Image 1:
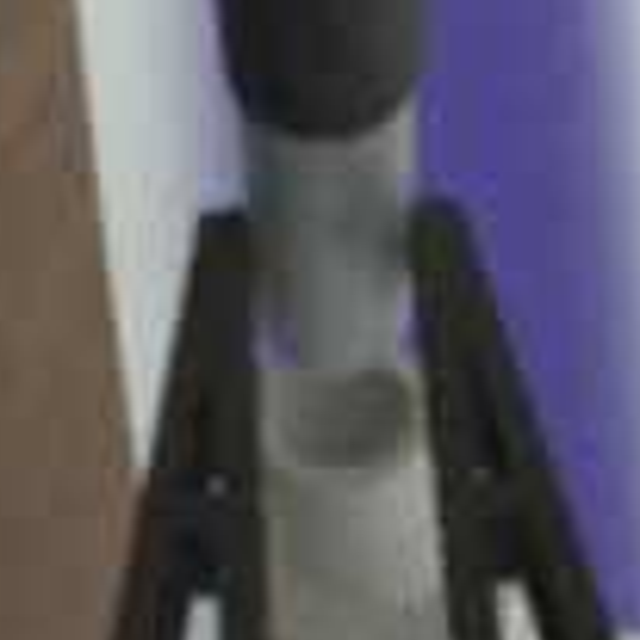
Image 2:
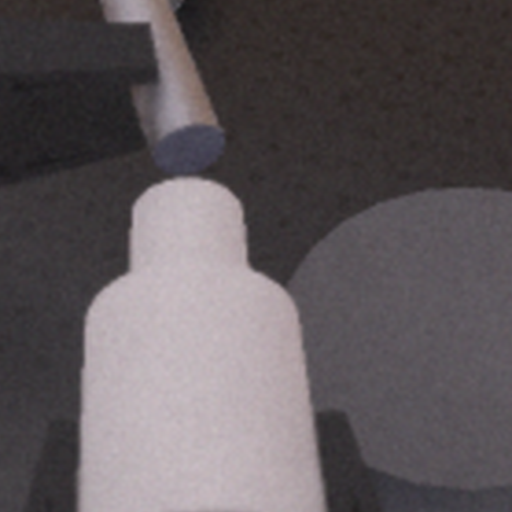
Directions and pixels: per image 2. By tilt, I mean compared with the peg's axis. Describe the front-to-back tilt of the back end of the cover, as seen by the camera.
Leaning toward the camera
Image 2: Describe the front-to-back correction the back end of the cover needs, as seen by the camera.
Leaning away from the camera
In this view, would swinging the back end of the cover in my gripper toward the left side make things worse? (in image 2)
Yes
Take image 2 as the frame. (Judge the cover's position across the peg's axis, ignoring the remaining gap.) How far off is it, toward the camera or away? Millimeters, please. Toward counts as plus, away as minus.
+0.8 mm
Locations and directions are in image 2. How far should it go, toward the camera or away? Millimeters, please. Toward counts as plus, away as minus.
-0.8 mm
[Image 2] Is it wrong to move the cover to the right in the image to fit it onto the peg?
No
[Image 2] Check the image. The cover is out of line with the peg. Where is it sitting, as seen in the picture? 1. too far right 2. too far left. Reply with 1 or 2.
2
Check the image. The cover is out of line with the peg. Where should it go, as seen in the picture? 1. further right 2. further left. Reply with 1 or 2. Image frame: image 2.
1
